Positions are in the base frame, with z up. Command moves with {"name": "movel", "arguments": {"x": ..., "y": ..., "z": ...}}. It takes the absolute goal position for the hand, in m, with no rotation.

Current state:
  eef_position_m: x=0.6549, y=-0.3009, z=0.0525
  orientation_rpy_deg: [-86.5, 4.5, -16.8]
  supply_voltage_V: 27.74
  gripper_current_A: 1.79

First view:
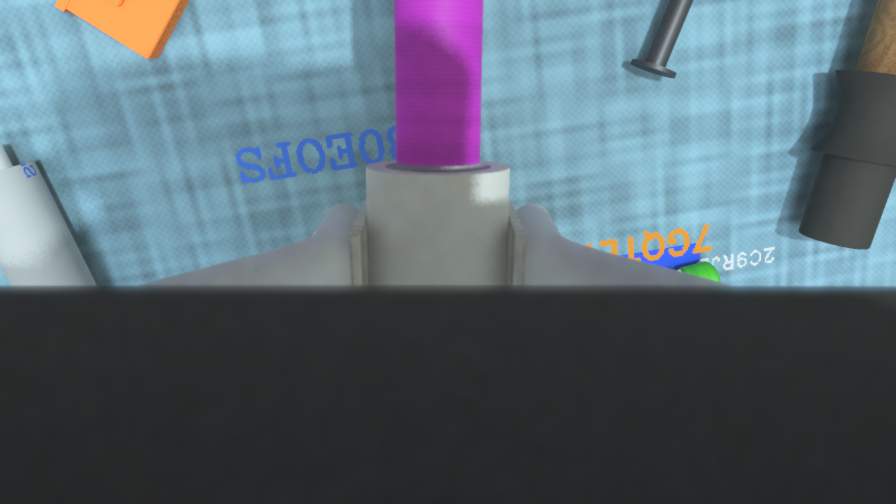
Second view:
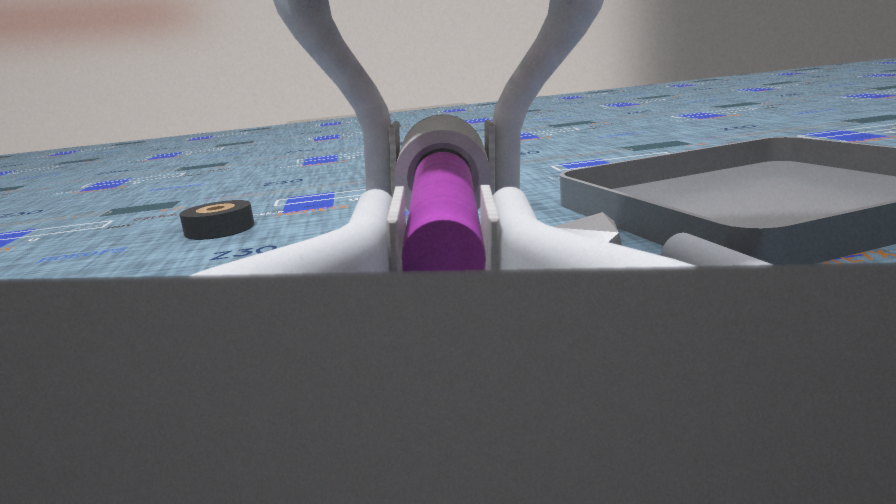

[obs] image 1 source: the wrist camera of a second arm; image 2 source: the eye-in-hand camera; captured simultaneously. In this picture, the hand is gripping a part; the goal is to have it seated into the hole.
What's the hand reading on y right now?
-0.3009
